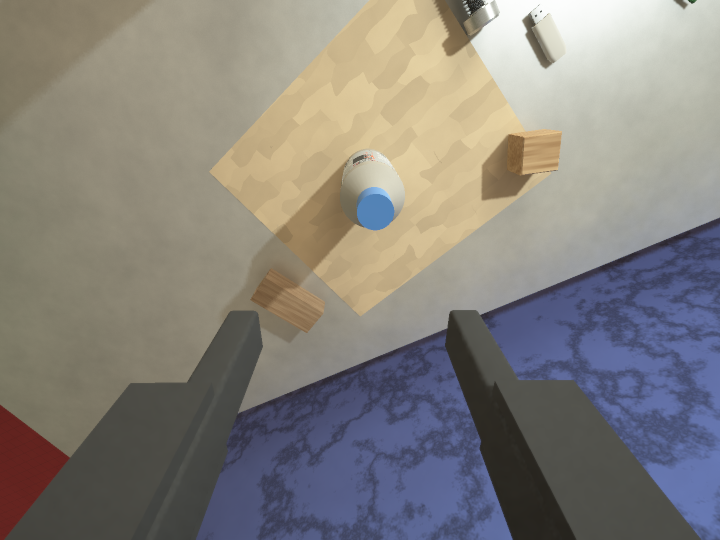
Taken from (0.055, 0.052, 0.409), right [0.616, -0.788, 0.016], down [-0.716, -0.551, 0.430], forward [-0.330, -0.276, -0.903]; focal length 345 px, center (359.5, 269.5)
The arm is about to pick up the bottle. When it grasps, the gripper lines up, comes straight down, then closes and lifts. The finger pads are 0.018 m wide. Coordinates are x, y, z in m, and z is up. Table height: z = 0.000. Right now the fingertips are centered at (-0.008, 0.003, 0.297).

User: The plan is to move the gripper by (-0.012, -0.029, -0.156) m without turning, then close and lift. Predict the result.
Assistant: The fingers miss it, and close on air.

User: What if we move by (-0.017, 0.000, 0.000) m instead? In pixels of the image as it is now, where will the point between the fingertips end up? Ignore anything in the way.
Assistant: (328, 358)

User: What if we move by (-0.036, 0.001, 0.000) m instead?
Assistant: (300, 383)

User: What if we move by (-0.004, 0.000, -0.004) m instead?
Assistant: (348, 330)

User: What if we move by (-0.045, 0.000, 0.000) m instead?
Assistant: (291, 397)

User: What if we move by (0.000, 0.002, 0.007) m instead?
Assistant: (350, 338)

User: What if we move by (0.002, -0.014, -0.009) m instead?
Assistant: (381, 331)

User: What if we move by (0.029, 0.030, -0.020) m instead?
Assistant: (340, 212)

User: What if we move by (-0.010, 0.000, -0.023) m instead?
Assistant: (341, 314)
